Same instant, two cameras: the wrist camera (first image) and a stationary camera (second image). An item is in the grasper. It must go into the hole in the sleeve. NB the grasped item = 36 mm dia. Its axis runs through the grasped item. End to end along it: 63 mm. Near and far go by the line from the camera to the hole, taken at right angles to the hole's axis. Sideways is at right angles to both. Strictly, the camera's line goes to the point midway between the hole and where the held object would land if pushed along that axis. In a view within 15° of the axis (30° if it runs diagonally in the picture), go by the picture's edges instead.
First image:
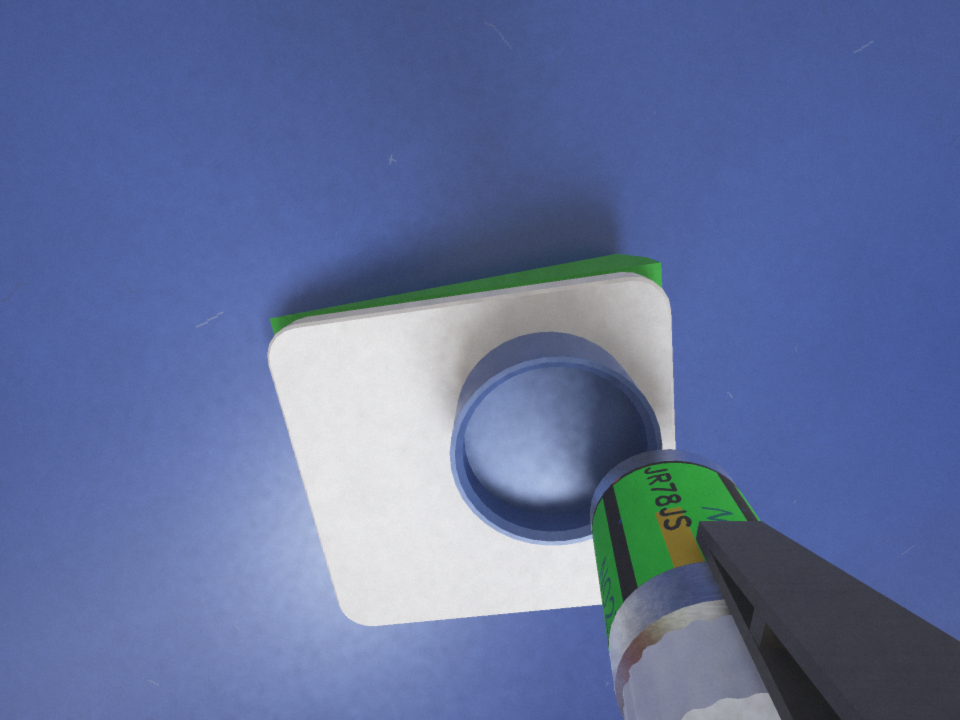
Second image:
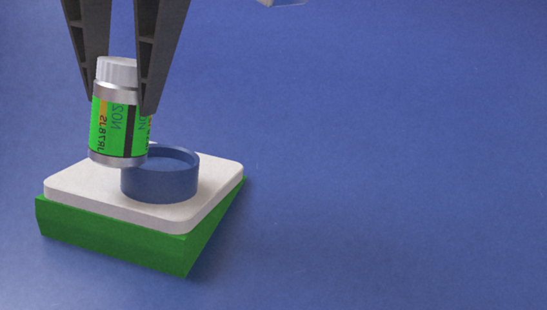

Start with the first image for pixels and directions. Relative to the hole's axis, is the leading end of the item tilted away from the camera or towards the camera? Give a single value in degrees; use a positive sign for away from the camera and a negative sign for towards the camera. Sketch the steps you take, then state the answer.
Leading end at (662, 510)
50 mm back along its center line: (735, 700)
If it were straight, that would be at (768, 704)
The difference has a component of 10.8 px towards the camera
At about 4.76 px/mm, that's 10.8 / 4.76 = 2.3 mm
Its rear end leans asin(2.3 / 50) = 3° that way, so its leading end points away from the camera
Answer: 3
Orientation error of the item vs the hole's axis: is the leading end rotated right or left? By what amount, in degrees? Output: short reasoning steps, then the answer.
Leading end at (662, 510)
50 mm back along its center line: (735, 700)
If it were straight, that would be at (768, 704)
The difference has a component of 28.8 px left
At about 6.71 px/mm, that's 28.8 / 6.71 = 4.3 mm
Its rear end leans asin(4.3 / 50) = 5° that way, so its leading end points right
Answer: Right, 5 degrees
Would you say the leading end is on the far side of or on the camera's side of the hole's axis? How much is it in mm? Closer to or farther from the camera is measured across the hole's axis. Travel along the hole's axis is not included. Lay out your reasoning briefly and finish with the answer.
The first image: leading end at (662, 510), hole at (555, 457)
The second image: leading end at (117, 160), hole at (161, 156)
Let g be the gap along the axis, d the offset away from the first image's camera, and s the offset to the right in the first image
s ≈ 19.6 mm
In the first image it looks 18.1 mm out along the axis: 0.5 g + 0.86 d - 0.14 s = 18.1
In the second image it looks -3.7 mm out along the axis: 0.93 g + 0.08 d - 0.36 s = -3.7
Solving: g = 1.6 mm, d = 23.3 mm
Answer: Far side, 23.3 mm
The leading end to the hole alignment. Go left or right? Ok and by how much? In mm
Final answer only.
Left, 19.6 mm
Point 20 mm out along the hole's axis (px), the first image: (566, 504)
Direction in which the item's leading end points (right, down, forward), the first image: [0.12, -0.30, 0.95]
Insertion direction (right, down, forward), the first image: [0.03, -0.31, 0.95]
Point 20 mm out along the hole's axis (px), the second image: (162, 128)
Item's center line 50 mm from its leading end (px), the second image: (125, 82)
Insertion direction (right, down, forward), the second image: [-0.13, 0.93, 0.35]
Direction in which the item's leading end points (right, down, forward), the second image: [-0.18, 0.95, 0.27]
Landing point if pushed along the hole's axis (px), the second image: (117, 162)
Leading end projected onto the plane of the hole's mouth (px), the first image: (660, 506)
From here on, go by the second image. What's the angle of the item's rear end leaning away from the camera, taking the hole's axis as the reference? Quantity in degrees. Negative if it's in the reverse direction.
4
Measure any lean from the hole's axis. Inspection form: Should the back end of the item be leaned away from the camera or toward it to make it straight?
The back end should be leaned 4° toward the camera.
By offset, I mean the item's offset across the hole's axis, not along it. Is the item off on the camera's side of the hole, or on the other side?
the camera's side
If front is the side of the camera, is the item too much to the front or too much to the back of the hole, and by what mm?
Too much to the front, 13.0 mm.
